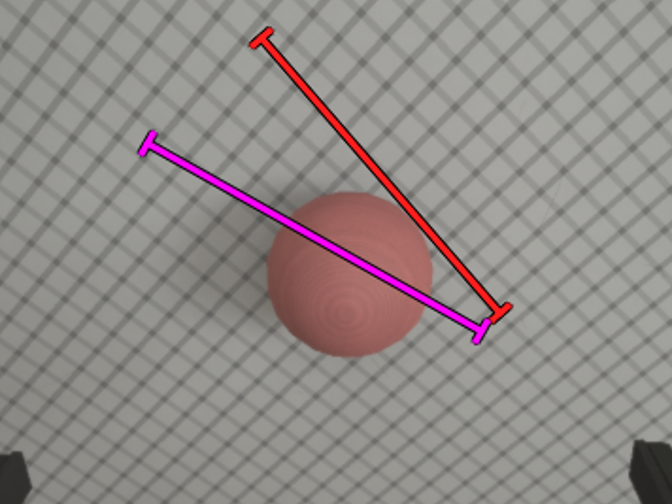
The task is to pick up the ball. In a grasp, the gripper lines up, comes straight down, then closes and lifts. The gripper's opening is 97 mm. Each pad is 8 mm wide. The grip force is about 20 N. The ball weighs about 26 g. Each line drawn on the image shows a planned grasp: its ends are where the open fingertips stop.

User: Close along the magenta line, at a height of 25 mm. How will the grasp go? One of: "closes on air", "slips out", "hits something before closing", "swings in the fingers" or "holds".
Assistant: holds
